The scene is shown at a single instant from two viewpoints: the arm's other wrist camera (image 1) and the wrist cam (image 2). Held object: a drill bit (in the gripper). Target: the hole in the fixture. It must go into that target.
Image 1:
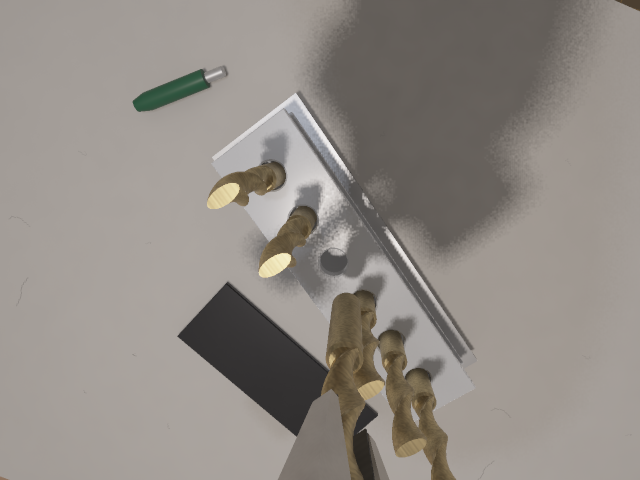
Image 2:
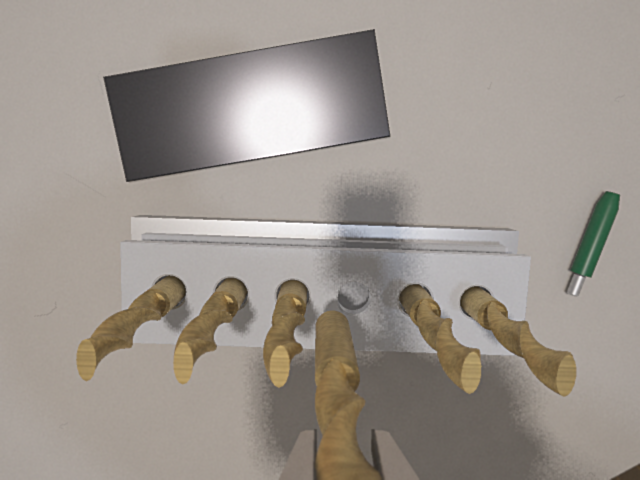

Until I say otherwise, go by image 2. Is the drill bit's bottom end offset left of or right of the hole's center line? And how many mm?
10.1 mm left
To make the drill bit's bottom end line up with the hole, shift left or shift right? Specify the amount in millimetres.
10.1 mm right
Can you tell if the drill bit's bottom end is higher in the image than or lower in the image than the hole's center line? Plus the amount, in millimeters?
0.8 mm lower
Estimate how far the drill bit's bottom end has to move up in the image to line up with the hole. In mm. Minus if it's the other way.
0.8
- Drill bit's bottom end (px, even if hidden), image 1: (346,305)
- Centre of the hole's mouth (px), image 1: (333,262)
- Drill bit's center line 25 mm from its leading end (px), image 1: (345,331)
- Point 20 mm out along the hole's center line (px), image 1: (331,275)
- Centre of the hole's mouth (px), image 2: (354,298)
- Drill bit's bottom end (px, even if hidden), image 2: (332,325)
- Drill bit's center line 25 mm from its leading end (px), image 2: (334,351)
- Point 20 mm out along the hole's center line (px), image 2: (358,311)
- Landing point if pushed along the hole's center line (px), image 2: (329,300)
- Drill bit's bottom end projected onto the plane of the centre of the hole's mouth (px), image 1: (347,278)
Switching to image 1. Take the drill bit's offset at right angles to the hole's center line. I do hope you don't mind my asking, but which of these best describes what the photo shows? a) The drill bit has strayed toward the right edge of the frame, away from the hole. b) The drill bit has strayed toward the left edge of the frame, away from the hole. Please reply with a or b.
a
